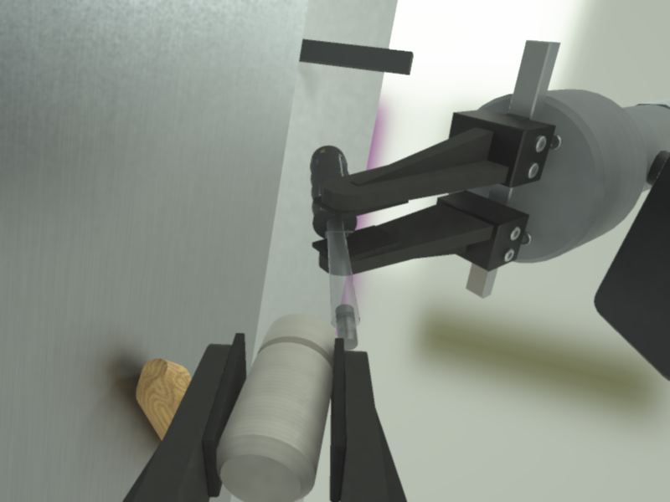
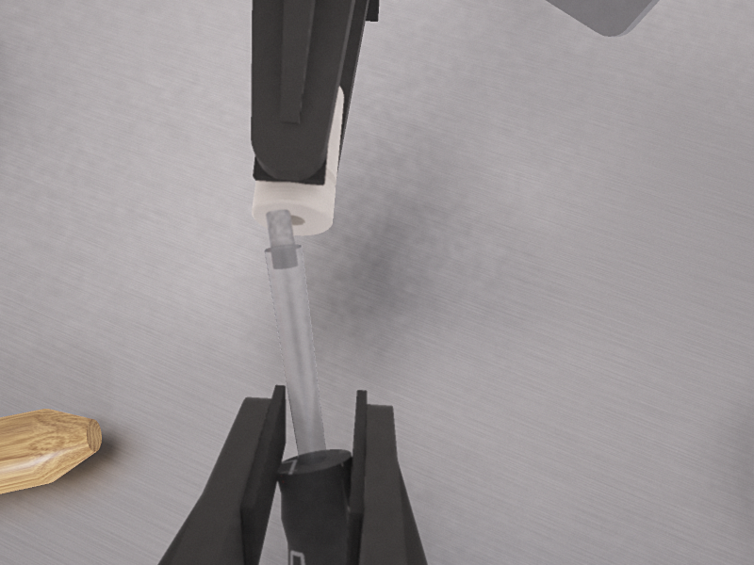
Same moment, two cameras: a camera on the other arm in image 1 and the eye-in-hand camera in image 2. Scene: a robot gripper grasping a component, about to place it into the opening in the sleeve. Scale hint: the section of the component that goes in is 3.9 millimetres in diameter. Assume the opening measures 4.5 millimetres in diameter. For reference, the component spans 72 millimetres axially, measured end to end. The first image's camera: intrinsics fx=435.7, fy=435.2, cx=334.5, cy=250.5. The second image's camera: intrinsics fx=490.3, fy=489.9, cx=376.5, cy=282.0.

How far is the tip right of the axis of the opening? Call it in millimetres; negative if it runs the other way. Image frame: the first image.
8.6

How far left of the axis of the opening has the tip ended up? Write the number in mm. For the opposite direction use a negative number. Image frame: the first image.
-8.6

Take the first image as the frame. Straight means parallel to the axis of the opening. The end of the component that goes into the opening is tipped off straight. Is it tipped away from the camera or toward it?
away

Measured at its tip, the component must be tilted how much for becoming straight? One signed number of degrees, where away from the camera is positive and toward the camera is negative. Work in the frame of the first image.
-11.3°

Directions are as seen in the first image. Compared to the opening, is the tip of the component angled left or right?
Right.
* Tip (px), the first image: (348, 344)
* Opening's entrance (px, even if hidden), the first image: (302, 343)
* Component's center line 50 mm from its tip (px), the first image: (332, 199)
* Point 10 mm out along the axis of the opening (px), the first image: (312, 312)
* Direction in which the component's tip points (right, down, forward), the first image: [0.07, 0.66, -0.75]
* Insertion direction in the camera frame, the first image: [-0.13, 0.46, -0.88]
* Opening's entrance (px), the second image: (292, 220)
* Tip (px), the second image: (278, 212)
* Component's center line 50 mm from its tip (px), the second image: (323, 533)
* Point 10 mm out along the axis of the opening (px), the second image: (286, 273)
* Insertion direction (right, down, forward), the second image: [0.05, -0.95, 0.30]
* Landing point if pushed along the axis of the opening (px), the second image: (279, 197)
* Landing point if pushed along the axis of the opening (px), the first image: (346, 353)

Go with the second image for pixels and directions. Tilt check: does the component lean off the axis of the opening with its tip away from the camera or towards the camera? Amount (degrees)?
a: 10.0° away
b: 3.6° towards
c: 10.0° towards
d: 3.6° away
c

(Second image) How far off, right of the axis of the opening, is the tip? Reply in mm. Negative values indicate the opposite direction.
-2.5
